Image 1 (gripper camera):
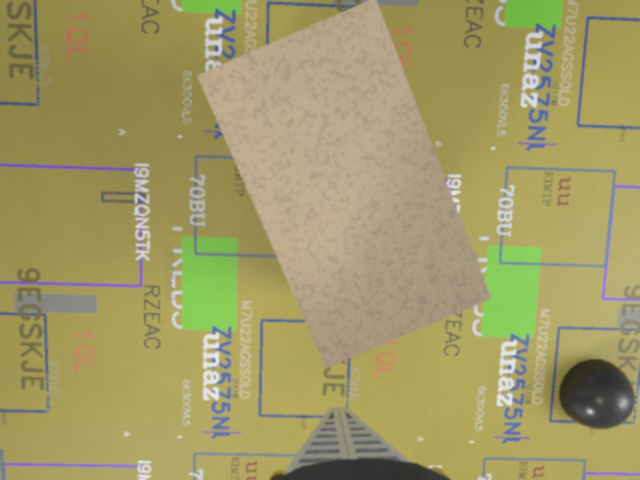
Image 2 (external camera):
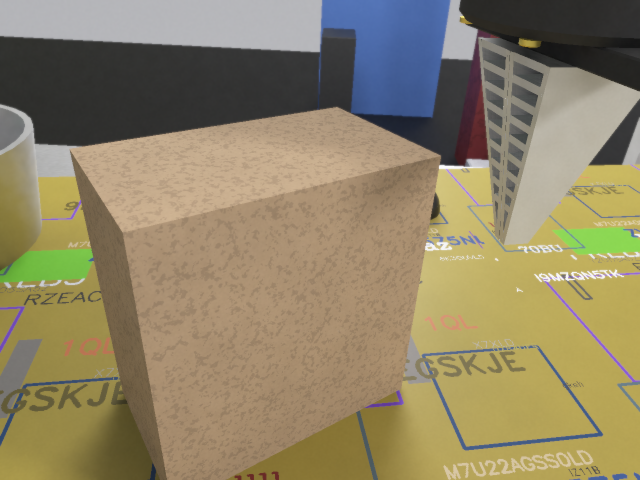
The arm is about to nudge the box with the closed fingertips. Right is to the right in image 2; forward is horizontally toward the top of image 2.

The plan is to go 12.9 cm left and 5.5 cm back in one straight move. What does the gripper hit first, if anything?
The box
